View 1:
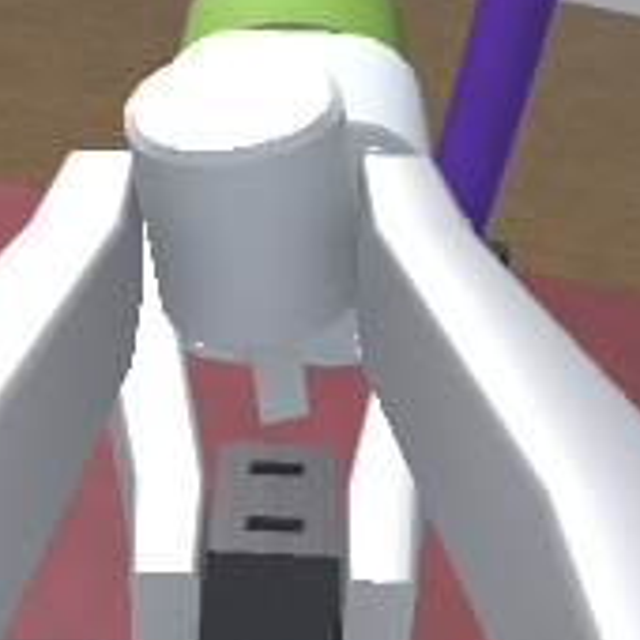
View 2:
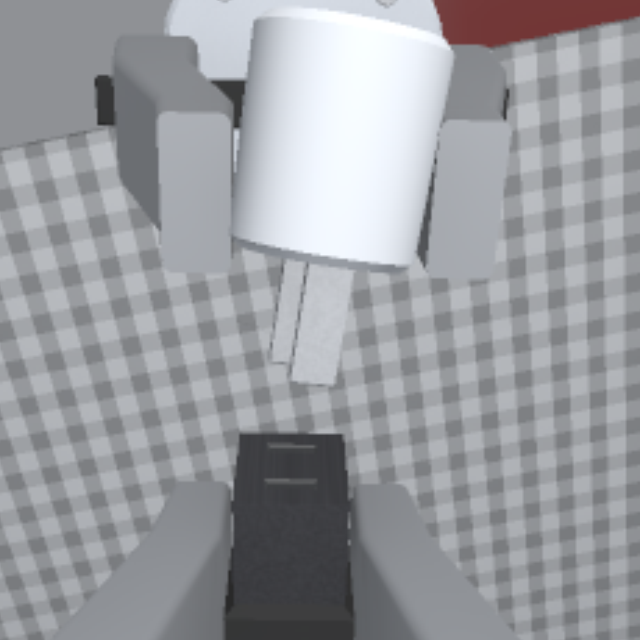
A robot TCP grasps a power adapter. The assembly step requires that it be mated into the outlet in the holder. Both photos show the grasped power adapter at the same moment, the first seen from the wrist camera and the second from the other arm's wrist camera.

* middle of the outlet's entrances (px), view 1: (276, 495)
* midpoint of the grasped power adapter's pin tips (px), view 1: (273, 387)
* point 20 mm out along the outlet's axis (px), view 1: (281, 371)
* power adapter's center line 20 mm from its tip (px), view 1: (256, 267)
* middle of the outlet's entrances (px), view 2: (291, 465)
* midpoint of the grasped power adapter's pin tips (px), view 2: (299, 374)
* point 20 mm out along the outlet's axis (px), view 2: (293, 338)
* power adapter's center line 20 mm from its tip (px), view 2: (322, 228)
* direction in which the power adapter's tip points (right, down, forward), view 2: [-0.16, 0.91, 0.38]
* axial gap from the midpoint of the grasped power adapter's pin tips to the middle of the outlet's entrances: 15.7 mm
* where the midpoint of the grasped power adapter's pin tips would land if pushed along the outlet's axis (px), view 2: (297, 473)
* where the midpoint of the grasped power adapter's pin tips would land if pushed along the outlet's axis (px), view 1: (269, 483)

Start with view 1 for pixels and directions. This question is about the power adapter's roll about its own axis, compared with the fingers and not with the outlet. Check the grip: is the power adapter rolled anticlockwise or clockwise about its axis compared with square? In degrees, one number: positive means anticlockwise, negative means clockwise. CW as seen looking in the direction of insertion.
+12

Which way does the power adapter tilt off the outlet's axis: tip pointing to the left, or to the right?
right

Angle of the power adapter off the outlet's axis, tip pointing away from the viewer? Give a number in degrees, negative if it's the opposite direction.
+9

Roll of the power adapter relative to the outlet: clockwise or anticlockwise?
anticlockwise

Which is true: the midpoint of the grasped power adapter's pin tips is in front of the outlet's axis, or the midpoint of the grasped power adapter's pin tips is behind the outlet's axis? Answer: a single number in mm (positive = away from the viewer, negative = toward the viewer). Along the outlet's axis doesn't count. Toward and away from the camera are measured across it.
+2.7

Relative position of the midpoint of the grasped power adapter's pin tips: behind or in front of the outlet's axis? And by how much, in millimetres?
2.7 mm behind
